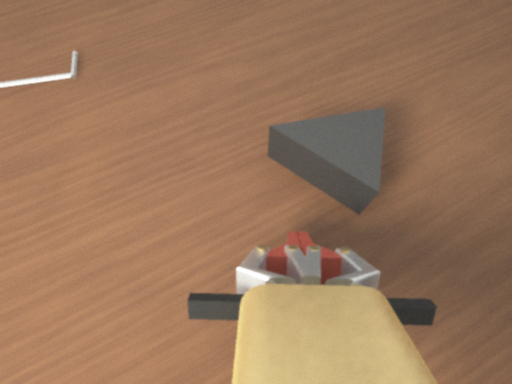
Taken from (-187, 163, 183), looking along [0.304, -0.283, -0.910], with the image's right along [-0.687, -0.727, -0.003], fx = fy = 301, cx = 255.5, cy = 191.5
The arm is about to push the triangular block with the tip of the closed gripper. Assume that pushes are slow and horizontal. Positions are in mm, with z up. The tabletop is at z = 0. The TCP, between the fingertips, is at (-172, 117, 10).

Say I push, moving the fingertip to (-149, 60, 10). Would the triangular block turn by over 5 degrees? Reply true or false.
false
